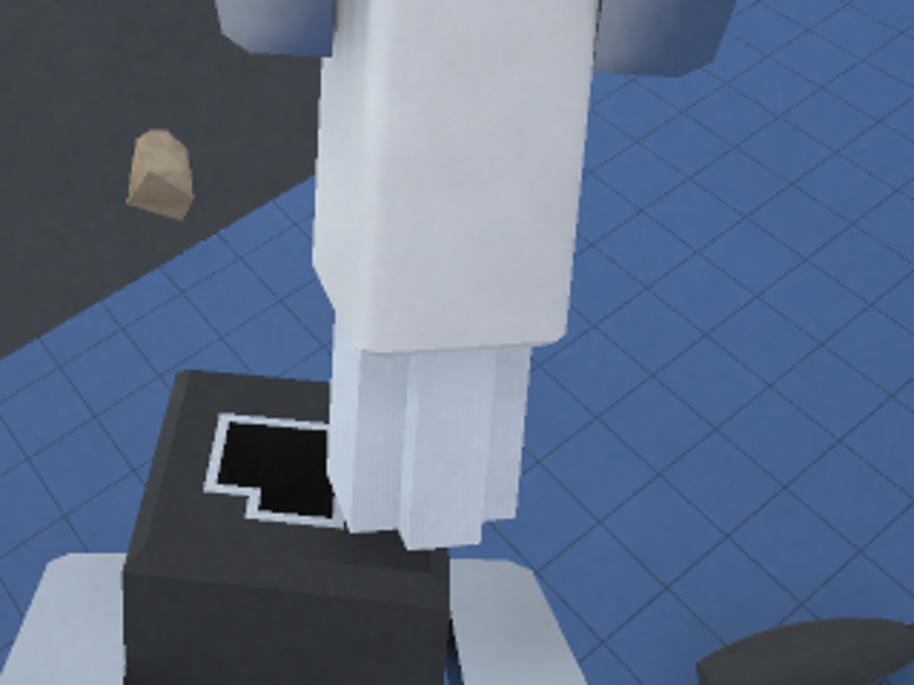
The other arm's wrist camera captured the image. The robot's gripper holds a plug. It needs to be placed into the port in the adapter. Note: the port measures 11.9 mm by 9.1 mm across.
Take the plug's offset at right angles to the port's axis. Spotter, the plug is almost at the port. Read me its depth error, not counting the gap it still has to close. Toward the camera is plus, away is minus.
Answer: +5 mm
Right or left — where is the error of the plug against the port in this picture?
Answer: Right
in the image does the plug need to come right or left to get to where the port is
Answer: left
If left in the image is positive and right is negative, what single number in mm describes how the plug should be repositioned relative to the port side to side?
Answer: +8 mm
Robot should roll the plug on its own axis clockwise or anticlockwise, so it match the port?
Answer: clockwise
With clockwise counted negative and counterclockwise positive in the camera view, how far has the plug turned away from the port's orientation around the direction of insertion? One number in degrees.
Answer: +17°
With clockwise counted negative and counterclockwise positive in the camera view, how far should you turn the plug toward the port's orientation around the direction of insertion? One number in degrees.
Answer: -17°
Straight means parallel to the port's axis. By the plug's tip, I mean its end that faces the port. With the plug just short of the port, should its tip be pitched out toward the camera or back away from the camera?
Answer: Back away from the camera
